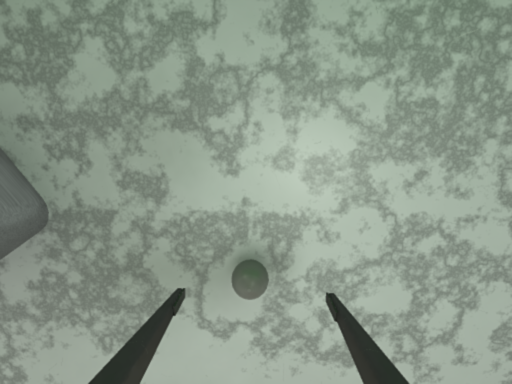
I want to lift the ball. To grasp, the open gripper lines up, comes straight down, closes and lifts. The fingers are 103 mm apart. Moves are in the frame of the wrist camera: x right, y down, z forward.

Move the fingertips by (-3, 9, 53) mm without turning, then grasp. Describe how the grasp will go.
It's held firmly, and lifts cleanly.
